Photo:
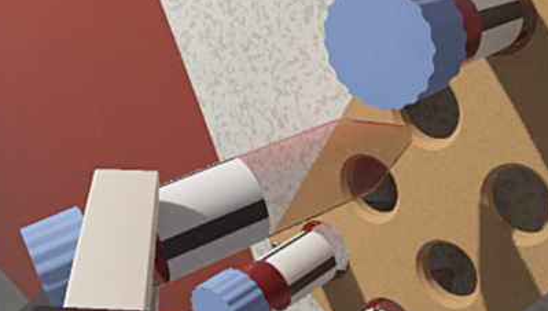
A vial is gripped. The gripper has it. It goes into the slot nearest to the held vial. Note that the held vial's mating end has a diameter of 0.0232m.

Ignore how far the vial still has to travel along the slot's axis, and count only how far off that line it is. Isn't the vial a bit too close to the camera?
Yes
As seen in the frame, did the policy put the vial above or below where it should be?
Below
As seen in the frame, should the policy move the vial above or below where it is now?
Above
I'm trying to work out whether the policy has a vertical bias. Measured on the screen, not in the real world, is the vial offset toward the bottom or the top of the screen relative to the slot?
Bottom
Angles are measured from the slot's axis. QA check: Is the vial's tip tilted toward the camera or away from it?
The tip is tilted 15.4° toward the camera.
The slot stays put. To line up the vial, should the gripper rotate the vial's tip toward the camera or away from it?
Rotate the tip 15.4° away from the camera.
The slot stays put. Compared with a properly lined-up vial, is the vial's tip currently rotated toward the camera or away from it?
The tip is rotated 15.4° toward the camera.
